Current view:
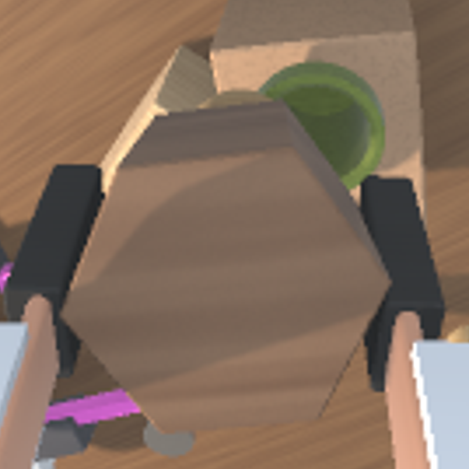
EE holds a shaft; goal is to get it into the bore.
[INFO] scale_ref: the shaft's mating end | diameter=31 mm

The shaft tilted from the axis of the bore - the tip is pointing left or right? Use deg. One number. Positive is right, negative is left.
-3
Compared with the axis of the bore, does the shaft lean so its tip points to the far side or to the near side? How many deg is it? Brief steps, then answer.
If it were straight, the shaft would be seen about 29° from end-on
It's seen about 10° from end-on
Its rear end leans 29 - 10 = 19° to the near side, so its tip points to the far side
=> far side, 19 degrees
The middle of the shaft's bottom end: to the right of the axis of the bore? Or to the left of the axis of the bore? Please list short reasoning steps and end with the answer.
Tip at (239, 140), bore at (315, 138)
Gap along the axis ≈ 11.8 mm
Pushed straight in, it lands at (243, 122)
Its miss has a component of 73.3 px left
Scale that way ≈ 3.31 px/mm
Offset = 73.3 / 3.31 = 22.1 mm
=> left
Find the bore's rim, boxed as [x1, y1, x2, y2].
[261, 89, 370, 185]
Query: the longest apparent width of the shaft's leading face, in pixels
93 px
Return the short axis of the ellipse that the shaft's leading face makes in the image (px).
90 px
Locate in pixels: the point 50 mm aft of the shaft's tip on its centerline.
(235, 179)
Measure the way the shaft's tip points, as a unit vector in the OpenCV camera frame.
[0.05, -0.35, 0.94]
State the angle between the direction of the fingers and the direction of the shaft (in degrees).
17 degrees
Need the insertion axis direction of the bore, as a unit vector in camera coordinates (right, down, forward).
[0.13, -0.62, 0.78]
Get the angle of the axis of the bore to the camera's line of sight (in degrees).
28 degrees
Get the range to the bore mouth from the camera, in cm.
26.2 cm
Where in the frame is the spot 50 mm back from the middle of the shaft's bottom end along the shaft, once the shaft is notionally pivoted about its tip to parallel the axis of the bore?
(217, 237)
